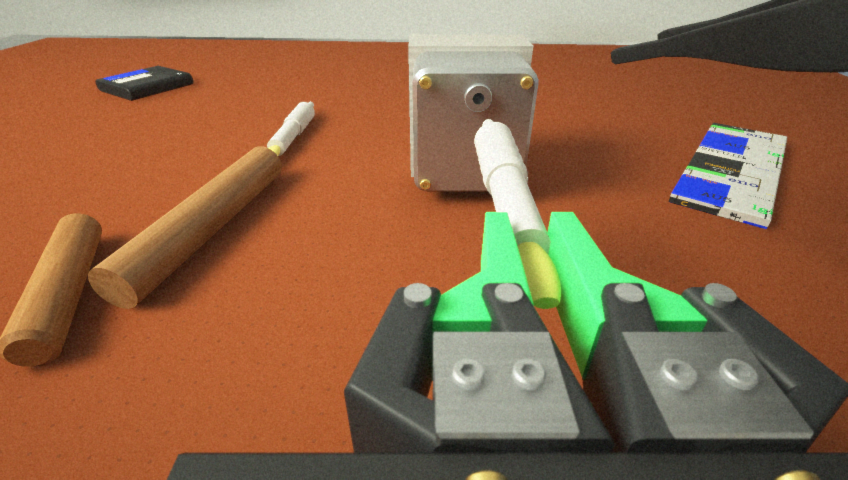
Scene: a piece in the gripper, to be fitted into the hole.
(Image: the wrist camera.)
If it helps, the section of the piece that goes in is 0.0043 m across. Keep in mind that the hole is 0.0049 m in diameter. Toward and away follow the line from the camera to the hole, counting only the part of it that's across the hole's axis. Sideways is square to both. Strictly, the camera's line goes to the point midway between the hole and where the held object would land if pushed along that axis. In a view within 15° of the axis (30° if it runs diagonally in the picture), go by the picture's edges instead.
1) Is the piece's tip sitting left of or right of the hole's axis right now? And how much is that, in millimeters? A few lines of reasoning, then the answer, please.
Tip at [488, 124], hole at [478, 98]
Gap along the axis ≈ 26.7 mm
Pushed straight in, it lands at [480, 101]
Its miss has a component of 1.3 px right
Scale that way ≈ 2.44 px/mm
Offset = 1.3 / 2.44 = 0.5 mm
=> Right, 0.5 mm

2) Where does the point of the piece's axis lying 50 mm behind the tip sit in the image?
[509, 189]

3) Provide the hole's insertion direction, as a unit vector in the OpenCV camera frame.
[0.00, -0.58, 0.82]

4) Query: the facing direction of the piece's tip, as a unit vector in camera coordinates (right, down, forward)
[0.00, -0.58, 0.82]

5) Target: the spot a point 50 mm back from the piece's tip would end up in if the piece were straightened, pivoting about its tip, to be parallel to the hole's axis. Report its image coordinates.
[509, 189]
